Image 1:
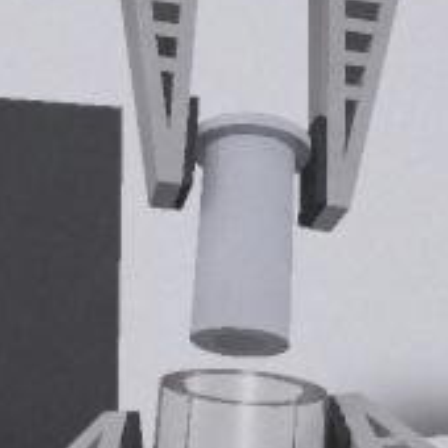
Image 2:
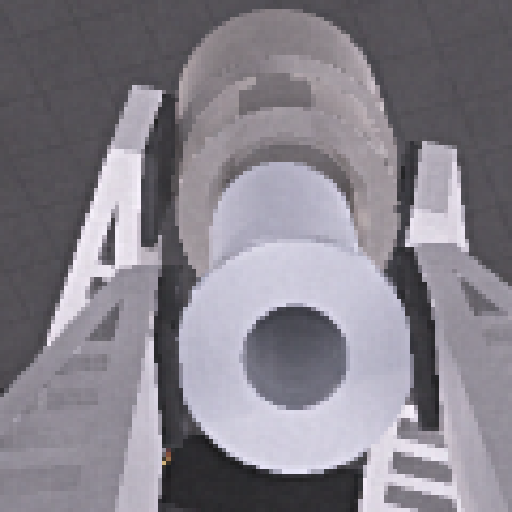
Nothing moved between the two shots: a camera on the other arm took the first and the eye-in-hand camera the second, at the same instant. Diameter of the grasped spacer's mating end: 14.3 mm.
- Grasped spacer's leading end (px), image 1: (239, 343)
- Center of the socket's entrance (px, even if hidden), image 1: (243, 388)
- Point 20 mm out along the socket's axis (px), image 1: (250, 252)
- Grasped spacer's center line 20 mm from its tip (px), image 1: (246, 215)
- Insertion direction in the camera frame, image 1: [-0.10, 0.89, -0.44]
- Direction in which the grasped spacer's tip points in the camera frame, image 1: [-0.10, 0.87, -0.48]
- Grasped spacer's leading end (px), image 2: (282, 231)
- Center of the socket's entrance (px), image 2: (287, 214)
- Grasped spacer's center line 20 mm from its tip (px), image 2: (289, 301)
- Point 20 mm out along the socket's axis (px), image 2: (295, 289)
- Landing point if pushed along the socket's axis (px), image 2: (280, 208)
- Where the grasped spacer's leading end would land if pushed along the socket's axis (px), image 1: (236, 389)

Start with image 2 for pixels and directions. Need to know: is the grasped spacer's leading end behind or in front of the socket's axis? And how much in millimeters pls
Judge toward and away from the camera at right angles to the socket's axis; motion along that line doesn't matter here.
0.7 mm in front

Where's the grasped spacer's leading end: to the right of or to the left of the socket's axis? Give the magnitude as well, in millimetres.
0.7 mm left
